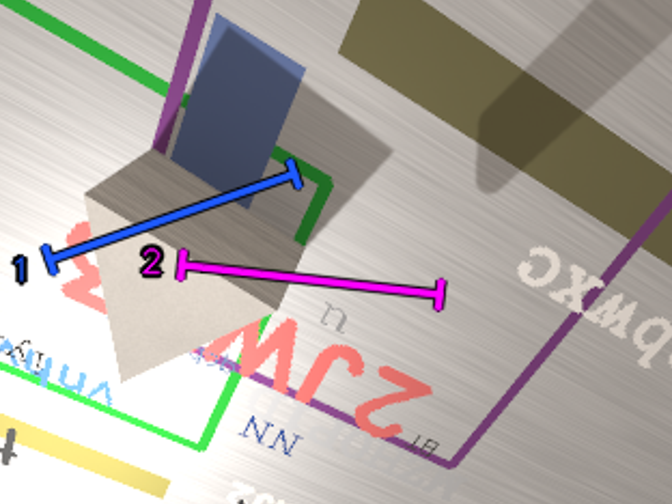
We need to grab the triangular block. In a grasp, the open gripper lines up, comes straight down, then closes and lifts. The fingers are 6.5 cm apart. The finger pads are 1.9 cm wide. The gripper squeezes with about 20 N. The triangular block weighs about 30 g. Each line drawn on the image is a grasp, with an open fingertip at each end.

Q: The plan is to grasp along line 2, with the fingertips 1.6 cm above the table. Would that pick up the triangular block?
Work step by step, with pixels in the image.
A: Open fingertips: (181, 265) and (439, 294)
Way in: a finger hits the triangular block at (144, 277).
Answer: No
